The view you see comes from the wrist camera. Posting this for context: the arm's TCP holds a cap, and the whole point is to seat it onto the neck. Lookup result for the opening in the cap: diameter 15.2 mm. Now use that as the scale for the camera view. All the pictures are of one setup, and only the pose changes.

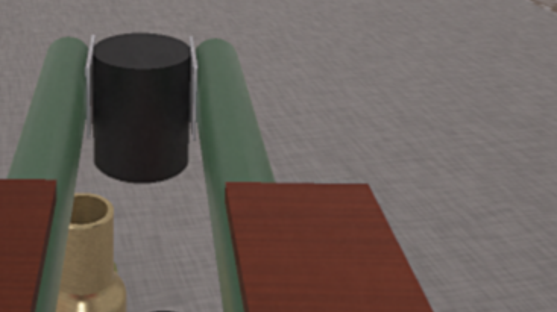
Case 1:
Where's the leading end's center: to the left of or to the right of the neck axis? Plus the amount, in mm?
Right, 12.7 mm
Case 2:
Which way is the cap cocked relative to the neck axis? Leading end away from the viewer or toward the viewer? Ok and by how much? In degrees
0 deg
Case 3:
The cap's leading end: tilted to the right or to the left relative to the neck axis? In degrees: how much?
0 deg
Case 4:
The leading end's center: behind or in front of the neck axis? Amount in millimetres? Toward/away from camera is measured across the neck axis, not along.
In front, 5.5 mm
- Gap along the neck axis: 15.0 mm

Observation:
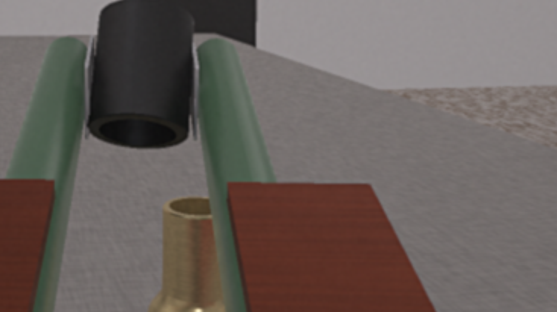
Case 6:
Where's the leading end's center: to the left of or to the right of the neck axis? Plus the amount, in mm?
Left, 12.0 mm
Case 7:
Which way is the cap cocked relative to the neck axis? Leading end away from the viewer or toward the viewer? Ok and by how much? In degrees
Toward, 32 deg
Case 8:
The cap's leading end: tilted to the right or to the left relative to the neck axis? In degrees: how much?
Left, 3 deg
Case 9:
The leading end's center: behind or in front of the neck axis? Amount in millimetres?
In front, 6.4 mm
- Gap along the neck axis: 15.9 mm

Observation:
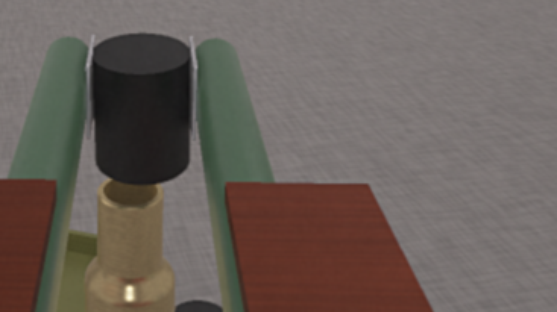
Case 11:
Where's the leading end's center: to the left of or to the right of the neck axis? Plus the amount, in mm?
Right, 2.5 mm
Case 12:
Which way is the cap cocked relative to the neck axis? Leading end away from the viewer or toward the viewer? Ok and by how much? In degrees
Away, 3 deg
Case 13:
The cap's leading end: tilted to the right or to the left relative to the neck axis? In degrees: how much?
Right, 1 deg
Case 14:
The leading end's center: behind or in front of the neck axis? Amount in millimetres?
In front, 0.1 mm
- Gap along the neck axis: 7.3 mm

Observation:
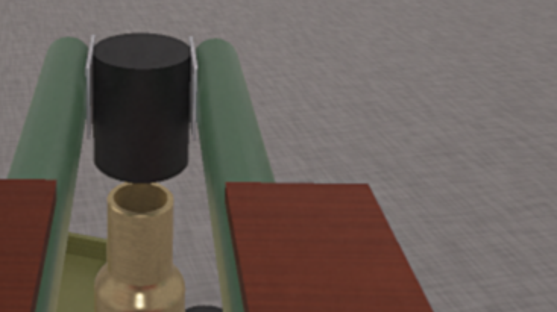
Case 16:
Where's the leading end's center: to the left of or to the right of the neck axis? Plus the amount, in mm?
0.0 mm
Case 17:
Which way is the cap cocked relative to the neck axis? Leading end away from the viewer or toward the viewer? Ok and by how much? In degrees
0 deg
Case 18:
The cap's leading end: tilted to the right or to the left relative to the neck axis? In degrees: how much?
0 deg
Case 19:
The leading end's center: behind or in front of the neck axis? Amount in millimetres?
0.0 mm
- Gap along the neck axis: 8.8 mm

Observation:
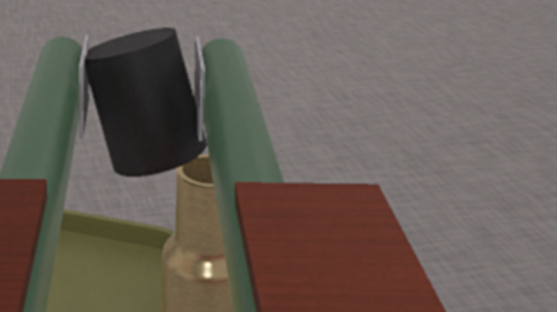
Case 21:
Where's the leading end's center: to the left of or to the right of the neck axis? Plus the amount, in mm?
Left, 10.3 mm
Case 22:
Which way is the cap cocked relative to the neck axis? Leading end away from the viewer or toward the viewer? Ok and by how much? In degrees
Toward, 9 deg
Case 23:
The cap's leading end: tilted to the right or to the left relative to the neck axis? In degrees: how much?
Right, 16 deg
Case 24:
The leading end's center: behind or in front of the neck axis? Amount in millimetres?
In front, 9.7 mm
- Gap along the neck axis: 7.9 mm

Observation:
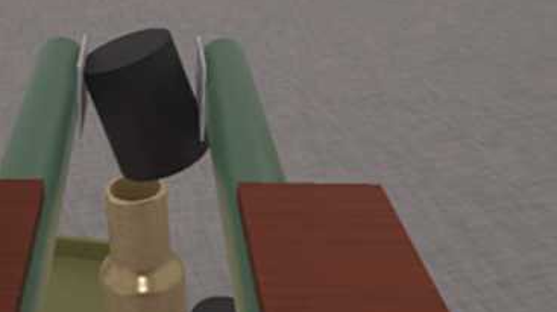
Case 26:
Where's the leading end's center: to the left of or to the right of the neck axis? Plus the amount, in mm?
Right, 7.2 mm
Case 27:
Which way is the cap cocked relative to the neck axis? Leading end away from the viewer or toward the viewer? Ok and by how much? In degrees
Toward, 2 deg
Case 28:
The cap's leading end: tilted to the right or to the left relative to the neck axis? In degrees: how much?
Right, 16 deg
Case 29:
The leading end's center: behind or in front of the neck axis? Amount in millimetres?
In front, 12.1 mm
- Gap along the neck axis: 13.7 mm

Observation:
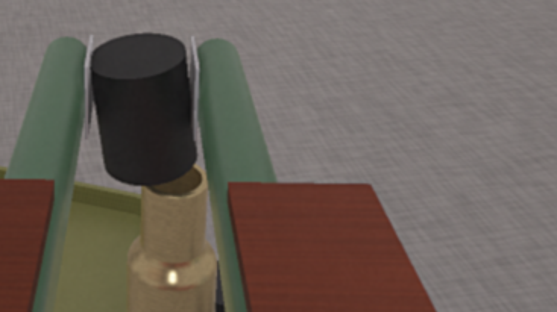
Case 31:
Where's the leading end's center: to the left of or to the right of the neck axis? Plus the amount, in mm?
Left, 5.3 mm
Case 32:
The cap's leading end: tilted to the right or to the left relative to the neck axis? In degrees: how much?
Right, 8 deg
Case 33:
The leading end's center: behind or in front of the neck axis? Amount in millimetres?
Behind, 0.2 mm
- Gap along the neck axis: 4.2 mm
